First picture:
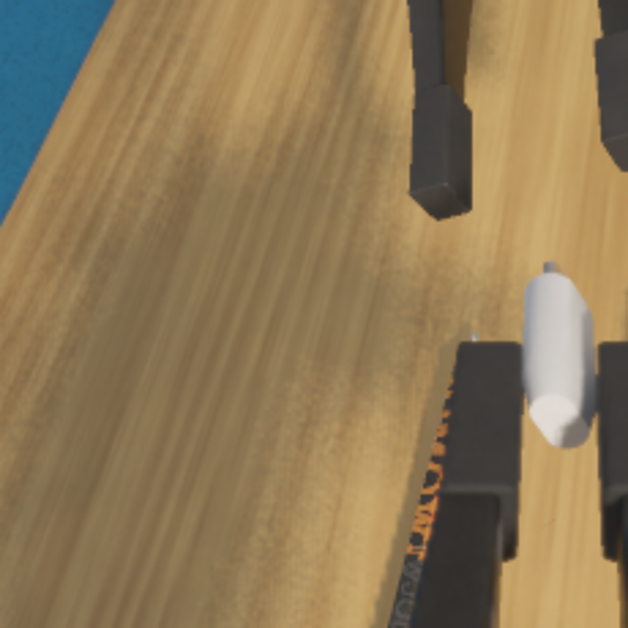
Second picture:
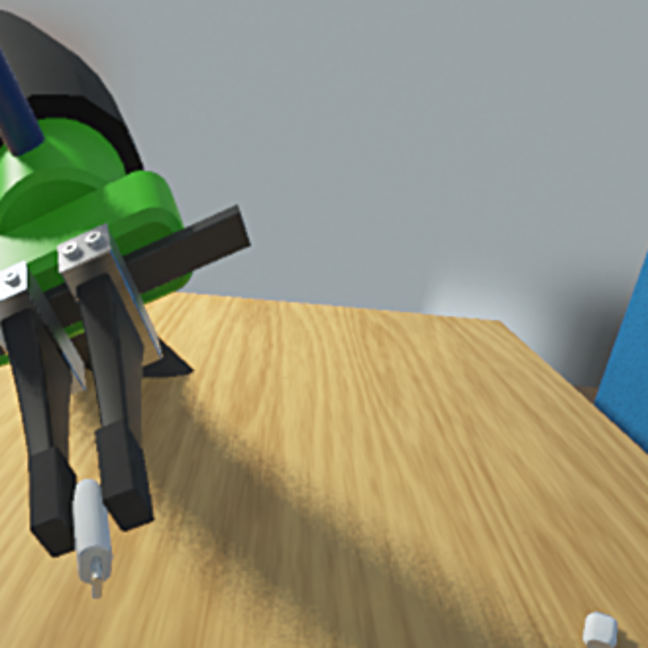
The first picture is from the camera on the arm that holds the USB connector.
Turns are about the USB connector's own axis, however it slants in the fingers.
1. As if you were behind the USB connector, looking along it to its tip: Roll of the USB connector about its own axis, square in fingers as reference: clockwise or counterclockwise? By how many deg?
counterclockwise, 28 degrees
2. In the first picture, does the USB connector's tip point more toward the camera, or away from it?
away
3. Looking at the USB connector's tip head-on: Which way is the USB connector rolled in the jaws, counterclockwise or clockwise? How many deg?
clockwise, 28 degrees
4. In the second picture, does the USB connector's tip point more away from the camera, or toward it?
toward
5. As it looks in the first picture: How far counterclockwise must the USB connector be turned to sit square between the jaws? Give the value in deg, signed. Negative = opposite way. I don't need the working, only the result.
-28
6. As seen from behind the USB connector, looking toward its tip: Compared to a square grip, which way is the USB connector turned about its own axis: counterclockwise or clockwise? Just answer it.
counterclockwise
